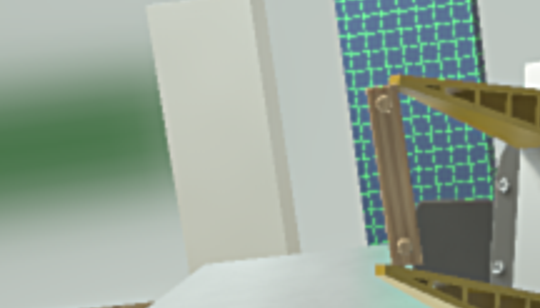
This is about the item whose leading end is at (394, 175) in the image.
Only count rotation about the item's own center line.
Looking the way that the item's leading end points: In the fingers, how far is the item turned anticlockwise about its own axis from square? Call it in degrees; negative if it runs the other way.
-13
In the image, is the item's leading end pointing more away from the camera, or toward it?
Toward
